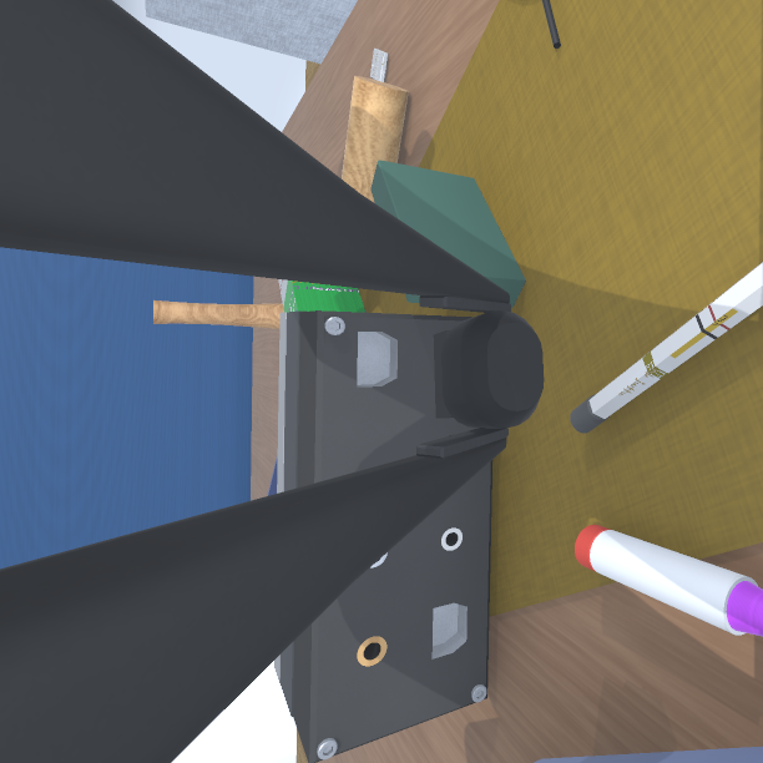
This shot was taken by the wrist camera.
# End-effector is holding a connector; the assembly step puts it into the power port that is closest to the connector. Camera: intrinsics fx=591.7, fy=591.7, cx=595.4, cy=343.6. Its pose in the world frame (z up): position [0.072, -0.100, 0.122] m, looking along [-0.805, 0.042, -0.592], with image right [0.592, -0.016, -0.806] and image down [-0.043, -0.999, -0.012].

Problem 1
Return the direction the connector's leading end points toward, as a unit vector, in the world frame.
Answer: [-1.00, -0.07, -0.02]
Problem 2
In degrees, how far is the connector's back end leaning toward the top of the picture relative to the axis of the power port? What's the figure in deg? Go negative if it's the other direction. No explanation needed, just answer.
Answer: 7
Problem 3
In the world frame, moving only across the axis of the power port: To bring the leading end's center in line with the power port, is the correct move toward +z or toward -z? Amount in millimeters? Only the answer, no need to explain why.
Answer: 5 mm -z
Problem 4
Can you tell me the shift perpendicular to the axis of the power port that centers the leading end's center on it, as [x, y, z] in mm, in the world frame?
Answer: [0.0, 0.1, -4.7]
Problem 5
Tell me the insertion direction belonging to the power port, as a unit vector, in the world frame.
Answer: [-1.00, 0.07, 0.00]
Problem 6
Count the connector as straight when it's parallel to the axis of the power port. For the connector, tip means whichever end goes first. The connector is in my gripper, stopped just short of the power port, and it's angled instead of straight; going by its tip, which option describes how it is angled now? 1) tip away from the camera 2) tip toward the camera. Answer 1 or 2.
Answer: 1
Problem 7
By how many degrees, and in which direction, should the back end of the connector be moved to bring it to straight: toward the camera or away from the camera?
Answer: 2°, away from the camera
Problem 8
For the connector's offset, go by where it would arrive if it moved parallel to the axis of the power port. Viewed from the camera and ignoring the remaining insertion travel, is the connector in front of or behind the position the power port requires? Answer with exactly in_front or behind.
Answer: in_front
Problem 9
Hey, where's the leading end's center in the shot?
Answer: (462, 375)
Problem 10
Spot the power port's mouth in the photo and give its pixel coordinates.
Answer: (377, 359)
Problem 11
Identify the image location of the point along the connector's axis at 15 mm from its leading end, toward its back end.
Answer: (487, 371)
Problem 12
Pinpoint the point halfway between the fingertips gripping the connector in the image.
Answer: (499, 370)
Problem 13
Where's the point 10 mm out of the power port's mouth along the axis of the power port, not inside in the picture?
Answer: (385, 360)
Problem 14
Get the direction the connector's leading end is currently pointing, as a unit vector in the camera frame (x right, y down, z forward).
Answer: [-0.58, 0.11, 0.81]
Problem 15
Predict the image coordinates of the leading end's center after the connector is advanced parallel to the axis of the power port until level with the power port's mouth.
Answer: (365, 359)
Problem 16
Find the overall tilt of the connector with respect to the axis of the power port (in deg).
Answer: 8
